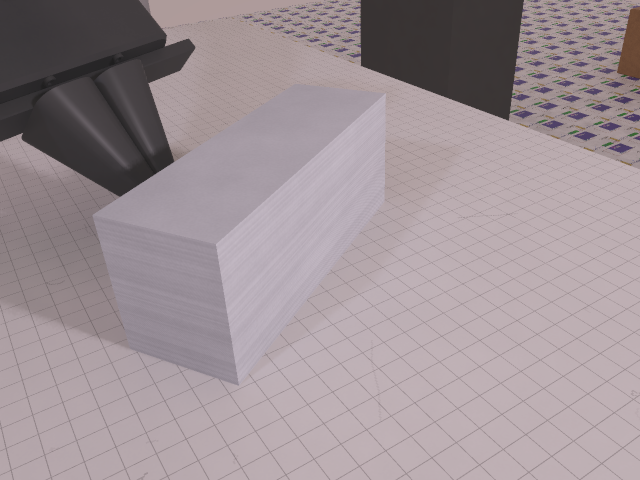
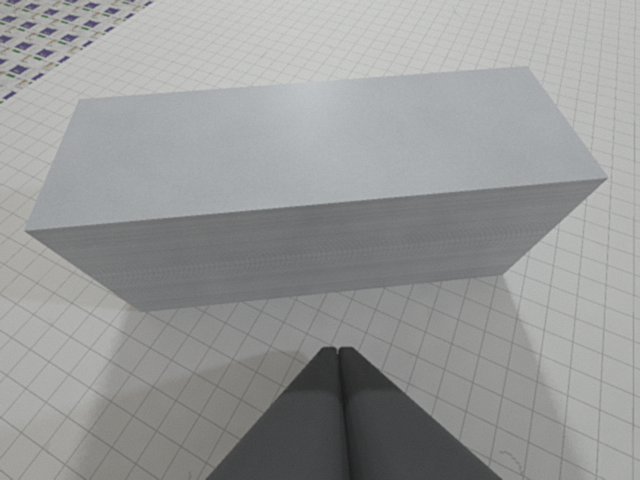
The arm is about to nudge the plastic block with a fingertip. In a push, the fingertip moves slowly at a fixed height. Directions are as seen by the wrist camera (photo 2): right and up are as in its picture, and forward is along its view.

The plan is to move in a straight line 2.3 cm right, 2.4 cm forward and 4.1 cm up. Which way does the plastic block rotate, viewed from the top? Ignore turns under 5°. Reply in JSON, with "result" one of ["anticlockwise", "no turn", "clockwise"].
{"result": "anticlockwise"}

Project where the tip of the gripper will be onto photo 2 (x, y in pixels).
(396, 217)

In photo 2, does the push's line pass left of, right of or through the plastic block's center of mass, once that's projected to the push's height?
Right of it

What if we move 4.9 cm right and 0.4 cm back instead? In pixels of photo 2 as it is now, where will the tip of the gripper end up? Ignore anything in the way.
(514, 358)

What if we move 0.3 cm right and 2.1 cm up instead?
(347, 281)
